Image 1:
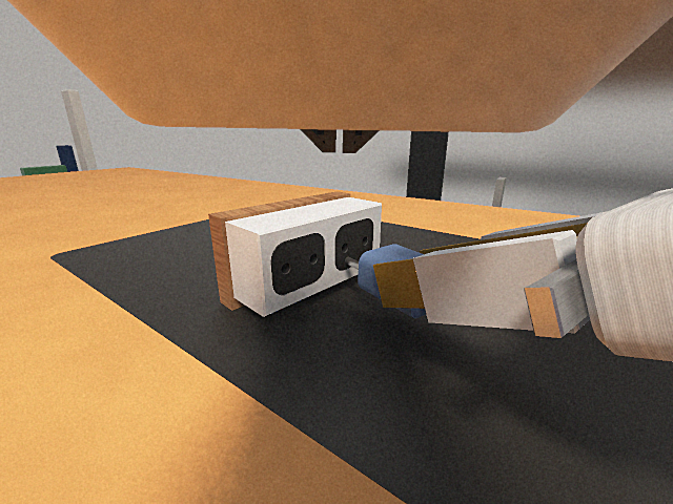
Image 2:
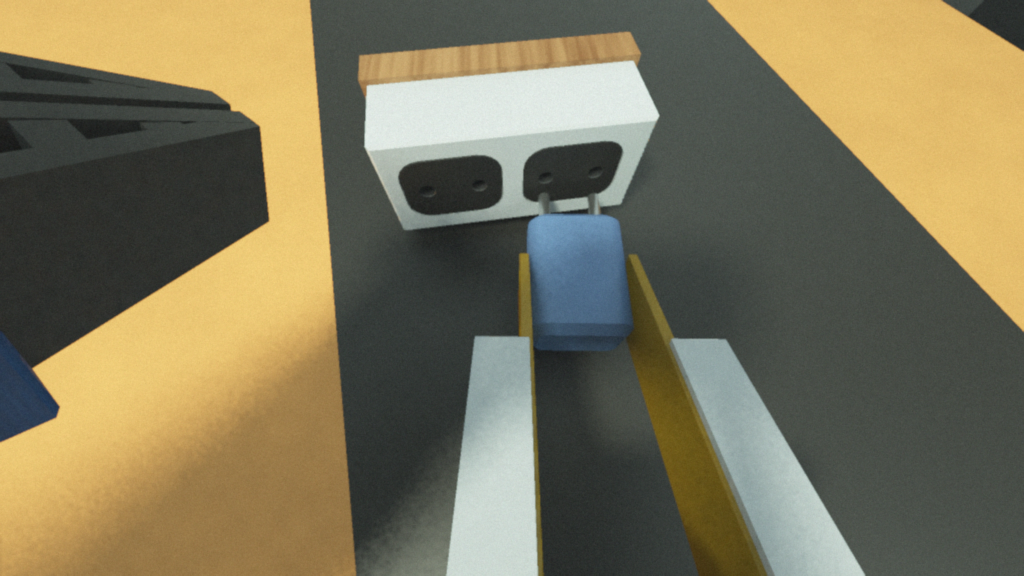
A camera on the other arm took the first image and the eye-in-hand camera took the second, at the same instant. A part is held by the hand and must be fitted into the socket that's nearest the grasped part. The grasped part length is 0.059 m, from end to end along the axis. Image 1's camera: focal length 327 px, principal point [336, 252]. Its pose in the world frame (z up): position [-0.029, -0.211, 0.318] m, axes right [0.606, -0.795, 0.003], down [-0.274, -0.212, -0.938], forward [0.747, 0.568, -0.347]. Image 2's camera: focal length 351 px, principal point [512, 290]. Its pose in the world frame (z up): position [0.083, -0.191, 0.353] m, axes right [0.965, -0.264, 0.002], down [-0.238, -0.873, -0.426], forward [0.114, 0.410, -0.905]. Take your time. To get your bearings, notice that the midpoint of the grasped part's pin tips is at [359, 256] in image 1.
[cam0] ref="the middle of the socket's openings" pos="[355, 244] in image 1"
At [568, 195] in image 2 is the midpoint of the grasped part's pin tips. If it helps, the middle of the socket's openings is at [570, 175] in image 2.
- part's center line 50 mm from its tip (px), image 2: [576, 316]
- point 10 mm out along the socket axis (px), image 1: [368, 248]
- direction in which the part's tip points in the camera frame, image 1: [-0.60, -0.29, 0.75]
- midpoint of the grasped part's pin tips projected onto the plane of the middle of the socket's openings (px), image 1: [354, 255]
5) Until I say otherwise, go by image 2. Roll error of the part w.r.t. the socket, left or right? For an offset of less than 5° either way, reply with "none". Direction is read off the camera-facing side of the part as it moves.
none
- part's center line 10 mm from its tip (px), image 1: [370, 261]
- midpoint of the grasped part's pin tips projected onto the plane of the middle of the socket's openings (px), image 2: [566, 188]
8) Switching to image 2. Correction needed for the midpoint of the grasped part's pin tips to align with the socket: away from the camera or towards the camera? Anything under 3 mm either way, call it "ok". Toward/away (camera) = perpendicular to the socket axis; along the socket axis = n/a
towards
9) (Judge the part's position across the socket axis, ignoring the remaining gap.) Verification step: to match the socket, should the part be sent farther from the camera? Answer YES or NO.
NO
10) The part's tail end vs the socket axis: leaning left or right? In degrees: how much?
left, 9°
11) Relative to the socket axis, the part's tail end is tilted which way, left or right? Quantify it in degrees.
left, 9°
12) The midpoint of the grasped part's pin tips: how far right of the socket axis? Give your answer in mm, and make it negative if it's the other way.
-2.9
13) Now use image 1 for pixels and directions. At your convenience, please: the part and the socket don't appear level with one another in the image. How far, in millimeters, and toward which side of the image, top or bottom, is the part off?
Toward the bottom, 6.5 mm
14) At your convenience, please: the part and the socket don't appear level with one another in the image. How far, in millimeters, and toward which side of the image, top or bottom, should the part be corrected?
Toward the top, 6.5 mm
